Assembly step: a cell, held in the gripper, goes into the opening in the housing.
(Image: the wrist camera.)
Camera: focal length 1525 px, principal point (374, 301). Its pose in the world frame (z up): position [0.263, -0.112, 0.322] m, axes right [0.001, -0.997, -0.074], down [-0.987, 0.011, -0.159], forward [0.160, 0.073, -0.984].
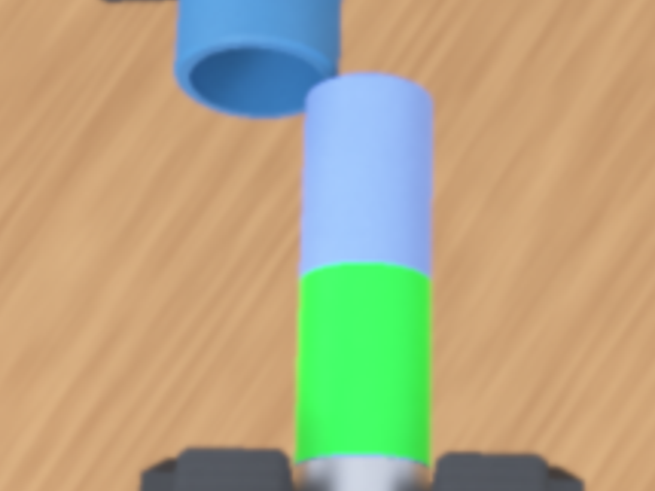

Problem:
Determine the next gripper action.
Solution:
Swing the cell's tail end 3° closer to the camera, pivoting on its tip. Shift the cell 9.4 mm left. Then slide it straight in.
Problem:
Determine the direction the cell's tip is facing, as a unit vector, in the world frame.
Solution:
[0.99, 0.00, -0.15]
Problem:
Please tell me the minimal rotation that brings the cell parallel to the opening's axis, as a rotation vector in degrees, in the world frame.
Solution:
[0, 3, 0]
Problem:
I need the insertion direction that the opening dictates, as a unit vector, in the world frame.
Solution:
[0.98, 0.00, -0.21]
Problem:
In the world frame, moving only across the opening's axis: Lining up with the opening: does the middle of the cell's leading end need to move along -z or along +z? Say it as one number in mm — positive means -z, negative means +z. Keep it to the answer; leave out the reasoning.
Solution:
-1.2
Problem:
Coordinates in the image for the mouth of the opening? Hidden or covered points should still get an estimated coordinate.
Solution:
(256, 82)
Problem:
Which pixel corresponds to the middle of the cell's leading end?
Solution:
(369, 98)
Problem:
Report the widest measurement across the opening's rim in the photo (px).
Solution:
135 px
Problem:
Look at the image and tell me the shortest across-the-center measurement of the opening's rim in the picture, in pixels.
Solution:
66 px
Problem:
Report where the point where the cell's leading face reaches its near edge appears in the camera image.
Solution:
(372, 71)
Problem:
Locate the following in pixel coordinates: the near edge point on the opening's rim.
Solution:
(255, 47)
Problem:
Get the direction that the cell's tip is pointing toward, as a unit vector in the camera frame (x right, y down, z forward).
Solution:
[0.02, -0.95, 0.31]
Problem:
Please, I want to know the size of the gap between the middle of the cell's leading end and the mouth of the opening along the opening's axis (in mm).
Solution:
1.1 mm
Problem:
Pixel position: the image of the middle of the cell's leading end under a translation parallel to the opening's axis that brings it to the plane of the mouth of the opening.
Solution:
(369, 87)
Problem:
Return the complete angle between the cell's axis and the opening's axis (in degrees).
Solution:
3°
